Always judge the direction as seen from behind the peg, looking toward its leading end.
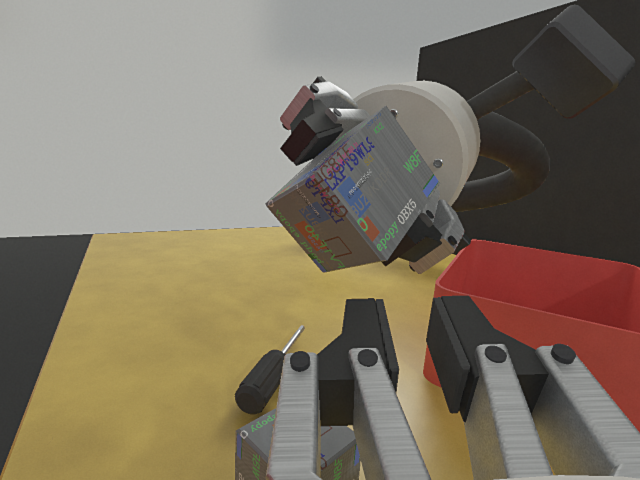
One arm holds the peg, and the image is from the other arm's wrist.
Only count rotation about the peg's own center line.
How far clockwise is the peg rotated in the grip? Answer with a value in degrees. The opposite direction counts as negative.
-15
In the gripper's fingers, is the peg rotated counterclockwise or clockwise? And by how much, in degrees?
Counterclockwise, 15°
